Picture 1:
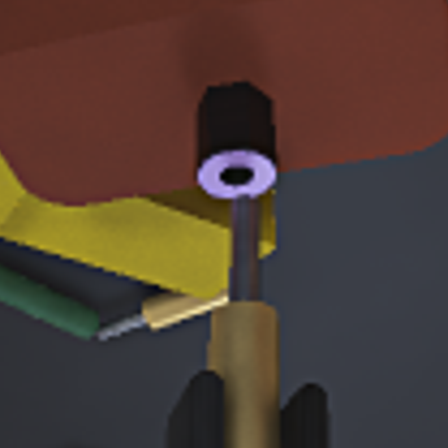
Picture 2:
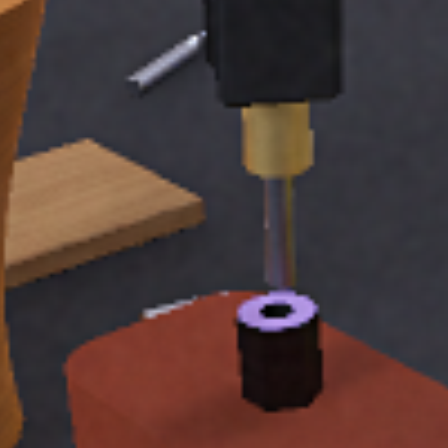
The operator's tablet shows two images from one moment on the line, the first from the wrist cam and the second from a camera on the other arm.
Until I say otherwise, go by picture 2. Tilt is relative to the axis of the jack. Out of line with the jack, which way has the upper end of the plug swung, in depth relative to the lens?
Toward the lens

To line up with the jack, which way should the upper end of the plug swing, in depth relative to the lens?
Away from the lens

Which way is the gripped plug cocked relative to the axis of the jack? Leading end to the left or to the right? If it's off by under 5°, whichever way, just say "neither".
neither
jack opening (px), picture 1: [236, 175]
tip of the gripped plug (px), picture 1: [245, 200]
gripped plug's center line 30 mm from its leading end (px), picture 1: [244, 405]
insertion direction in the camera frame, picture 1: [-0.10, -0.90, 0.43]
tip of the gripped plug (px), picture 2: [282, 285]
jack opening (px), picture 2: [277, 311]
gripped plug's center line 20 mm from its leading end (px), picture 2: [277, 149]
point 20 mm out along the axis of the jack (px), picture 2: [266, 174]
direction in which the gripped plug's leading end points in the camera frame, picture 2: [-0.02, 0.89, 0.46]
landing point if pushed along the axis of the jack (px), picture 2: [284, 305]
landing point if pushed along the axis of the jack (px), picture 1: [244, 182]
